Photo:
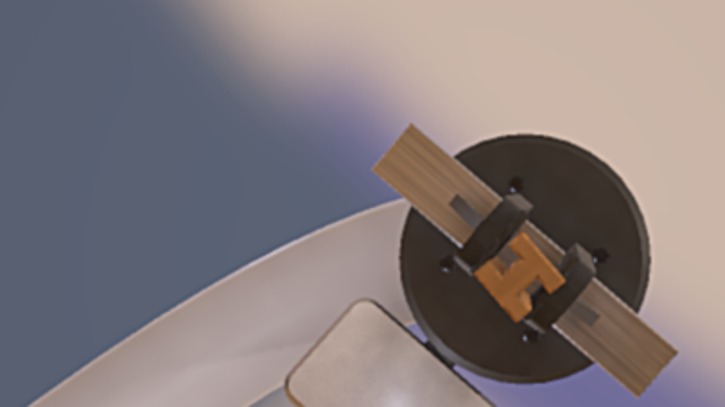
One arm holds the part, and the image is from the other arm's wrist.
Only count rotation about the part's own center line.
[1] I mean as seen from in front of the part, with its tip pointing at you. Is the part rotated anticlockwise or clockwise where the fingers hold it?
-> clockwise
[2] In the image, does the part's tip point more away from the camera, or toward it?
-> toward
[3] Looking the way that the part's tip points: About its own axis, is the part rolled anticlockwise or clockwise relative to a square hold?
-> anticlockwise
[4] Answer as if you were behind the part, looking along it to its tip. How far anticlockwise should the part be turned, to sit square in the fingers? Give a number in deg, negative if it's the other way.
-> -8.7
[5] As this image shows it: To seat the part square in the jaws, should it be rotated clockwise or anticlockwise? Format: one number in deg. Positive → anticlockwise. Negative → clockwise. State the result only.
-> 8.7
